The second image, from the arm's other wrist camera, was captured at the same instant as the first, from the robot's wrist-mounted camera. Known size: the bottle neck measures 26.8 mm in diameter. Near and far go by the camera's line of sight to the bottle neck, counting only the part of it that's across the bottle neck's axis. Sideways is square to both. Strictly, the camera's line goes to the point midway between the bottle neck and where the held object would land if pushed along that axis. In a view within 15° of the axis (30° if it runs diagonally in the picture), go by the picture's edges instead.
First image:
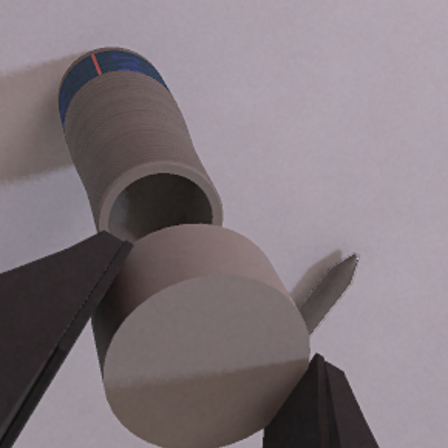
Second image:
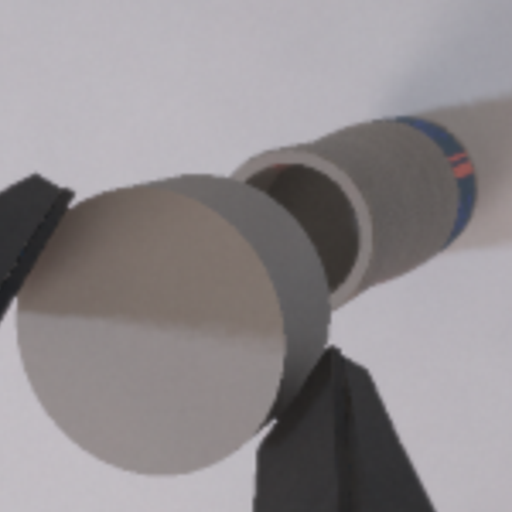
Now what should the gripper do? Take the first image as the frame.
Move the gripped cap 1.3 mm right and 3.8 mm farther from the camera. Then push it straight on.
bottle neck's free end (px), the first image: [161, 221]
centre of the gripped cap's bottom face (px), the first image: [187, 309]
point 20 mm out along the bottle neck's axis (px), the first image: [179, 266]
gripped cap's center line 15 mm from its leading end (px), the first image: [206, 357]
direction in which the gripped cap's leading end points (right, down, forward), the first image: [-0.30, -0.47, 0.83]
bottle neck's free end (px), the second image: [290, 235]
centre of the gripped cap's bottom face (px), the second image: [203, 305]
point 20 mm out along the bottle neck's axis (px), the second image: [245, 253]
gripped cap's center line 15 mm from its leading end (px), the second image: [153, 329]
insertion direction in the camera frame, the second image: [0.29, -0.13, 0.95]
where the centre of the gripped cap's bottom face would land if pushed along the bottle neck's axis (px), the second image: [304, 257]
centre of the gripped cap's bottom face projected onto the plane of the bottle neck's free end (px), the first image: [149, 208]
